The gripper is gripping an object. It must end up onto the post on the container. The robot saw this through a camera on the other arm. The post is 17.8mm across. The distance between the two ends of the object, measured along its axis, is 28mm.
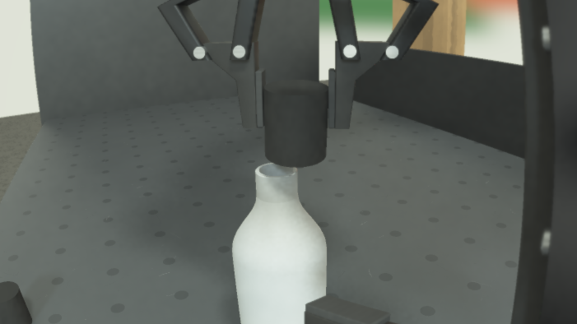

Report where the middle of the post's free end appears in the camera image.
[276, 169]
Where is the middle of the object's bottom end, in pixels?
[295, 154]
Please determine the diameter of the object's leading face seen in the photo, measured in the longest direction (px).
61 px
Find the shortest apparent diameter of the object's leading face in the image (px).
24 px
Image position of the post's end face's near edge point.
[276, 177]
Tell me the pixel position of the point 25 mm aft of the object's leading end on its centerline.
[296, 93]
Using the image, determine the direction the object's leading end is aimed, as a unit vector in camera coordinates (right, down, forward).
[-0.03, 0.94, 0.34]
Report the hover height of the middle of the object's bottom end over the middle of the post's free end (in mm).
9.0 mm
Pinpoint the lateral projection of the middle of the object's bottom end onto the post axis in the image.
[275, 149]
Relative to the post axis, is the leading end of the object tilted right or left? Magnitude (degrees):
left, 1.4 deg
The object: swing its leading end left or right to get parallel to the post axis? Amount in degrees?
right, 1.4 deg
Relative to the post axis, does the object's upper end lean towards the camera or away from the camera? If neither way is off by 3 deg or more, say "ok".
towards
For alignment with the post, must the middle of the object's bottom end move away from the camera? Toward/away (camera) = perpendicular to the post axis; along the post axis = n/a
yes
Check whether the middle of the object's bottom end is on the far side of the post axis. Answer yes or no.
no
